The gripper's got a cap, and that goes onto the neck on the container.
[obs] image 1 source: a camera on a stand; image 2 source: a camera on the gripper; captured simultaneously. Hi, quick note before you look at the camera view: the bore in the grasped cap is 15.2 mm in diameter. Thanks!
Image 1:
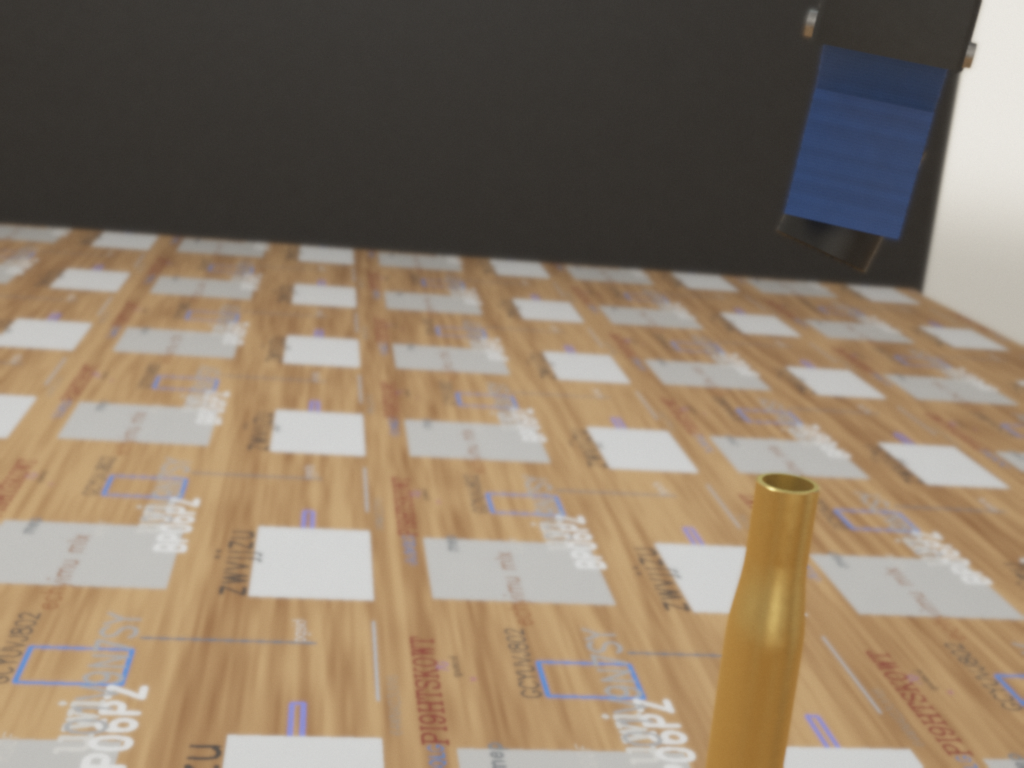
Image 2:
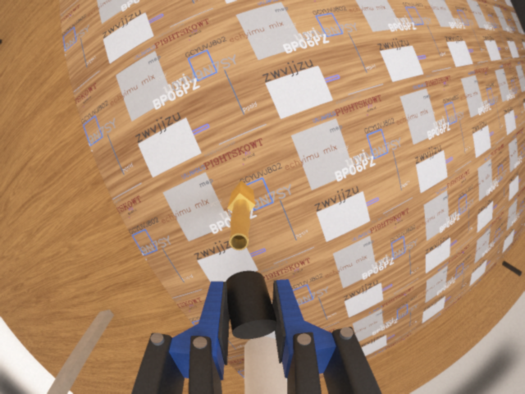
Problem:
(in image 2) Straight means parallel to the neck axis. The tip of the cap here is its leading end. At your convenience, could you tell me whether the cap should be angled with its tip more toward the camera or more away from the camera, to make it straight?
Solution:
Away
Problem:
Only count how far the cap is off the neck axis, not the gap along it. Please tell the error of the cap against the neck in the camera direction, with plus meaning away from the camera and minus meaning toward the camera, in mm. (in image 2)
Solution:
-1.1 mm
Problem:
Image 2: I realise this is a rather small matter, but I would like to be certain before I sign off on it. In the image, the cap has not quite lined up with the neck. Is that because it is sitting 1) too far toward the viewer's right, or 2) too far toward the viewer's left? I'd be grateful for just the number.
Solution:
1
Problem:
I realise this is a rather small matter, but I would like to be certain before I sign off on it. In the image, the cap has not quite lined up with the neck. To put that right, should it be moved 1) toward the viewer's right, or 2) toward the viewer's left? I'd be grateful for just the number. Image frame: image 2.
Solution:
2
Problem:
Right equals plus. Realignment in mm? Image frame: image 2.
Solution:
-4.0 mm
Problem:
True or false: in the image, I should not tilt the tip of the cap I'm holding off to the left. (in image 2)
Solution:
True
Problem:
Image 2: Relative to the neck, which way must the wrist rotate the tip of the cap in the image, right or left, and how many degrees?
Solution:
Right, 10.2 degrees
